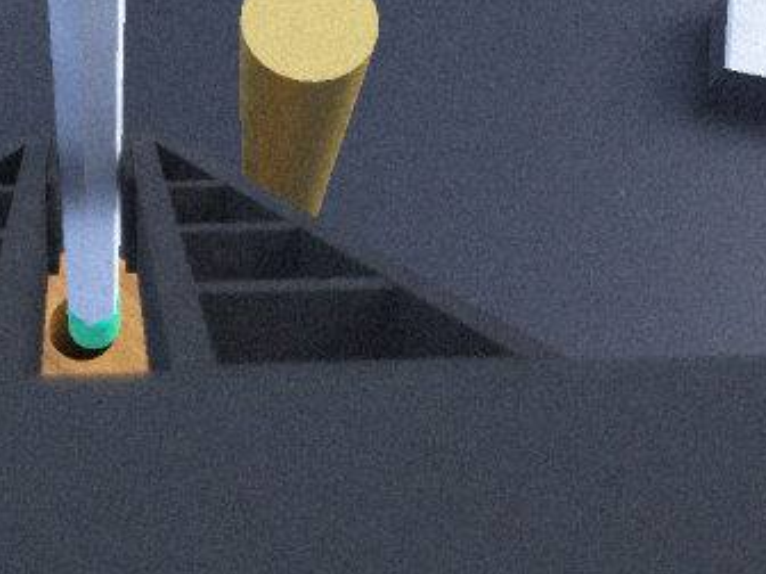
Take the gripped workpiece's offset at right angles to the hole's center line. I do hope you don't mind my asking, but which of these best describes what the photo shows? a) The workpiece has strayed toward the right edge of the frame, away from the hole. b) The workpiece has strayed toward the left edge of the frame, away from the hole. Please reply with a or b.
a

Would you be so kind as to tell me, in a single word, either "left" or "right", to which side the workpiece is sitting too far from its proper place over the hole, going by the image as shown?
right

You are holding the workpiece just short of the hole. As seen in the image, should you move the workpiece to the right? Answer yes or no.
No

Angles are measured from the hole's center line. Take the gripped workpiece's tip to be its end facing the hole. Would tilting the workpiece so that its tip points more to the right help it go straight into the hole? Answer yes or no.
yes

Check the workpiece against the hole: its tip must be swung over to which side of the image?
Right

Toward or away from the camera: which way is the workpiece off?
Toward the camera

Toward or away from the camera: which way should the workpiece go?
Away from the camera
